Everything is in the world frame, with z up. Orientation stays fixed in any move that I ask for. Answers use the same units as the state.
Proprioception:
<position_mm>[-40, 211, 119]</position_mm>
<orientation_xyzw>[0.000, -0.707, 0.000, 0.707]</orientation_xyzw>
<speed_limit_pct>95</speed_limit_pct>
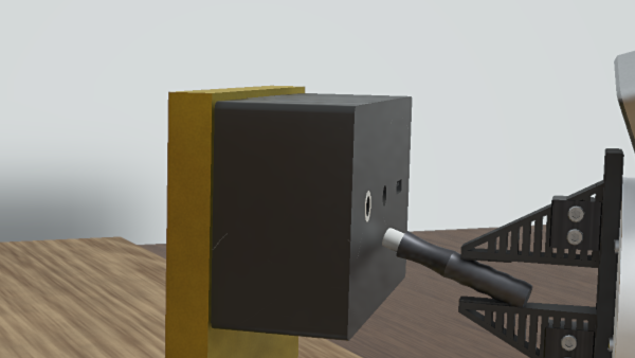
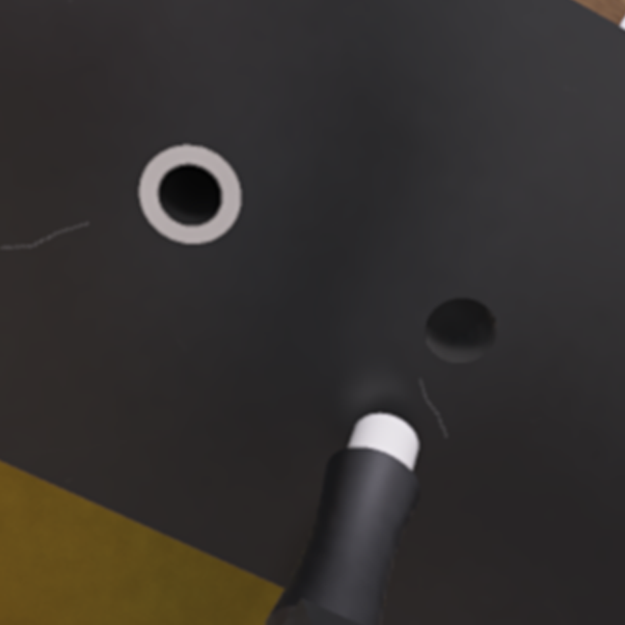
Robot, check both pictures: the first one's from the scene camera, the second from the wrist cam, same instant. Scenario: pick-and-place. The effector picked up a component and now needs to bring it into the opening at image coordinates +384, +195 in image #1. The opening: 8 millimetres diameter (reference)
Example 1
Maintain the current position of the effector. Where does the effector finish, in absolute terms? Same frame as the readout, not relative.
[-40, 211, 119]
